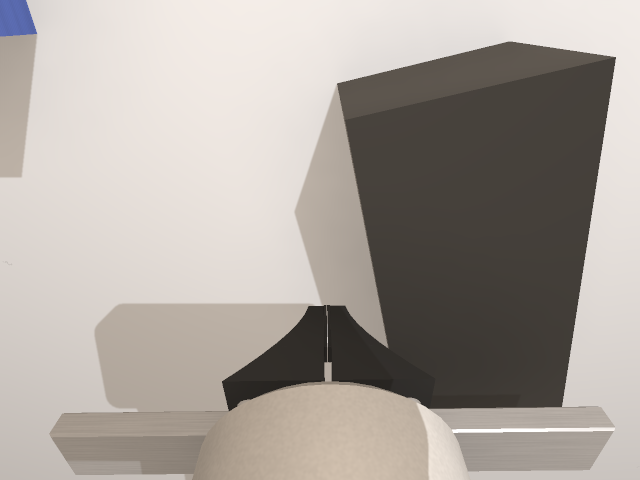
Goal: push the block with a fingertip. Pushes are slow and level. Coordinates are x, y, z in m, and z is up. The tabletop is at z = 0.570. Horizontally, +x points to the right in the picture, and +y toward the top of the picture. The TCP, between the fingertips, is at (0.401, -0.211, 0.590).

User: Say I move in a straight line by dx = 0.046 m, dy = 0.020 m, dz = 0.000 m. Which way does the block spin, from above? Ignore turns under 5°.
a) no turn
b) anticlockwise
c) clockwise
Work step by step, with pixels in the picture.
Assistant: The push goes from (326, 312) to (474, 264).
In the picture, it goes mostly right.
The center of mass is at (454, 287).
The push's line passes above the center of mass.
Pushing right, above the center of mass, turns it clockwise.
Answer: c
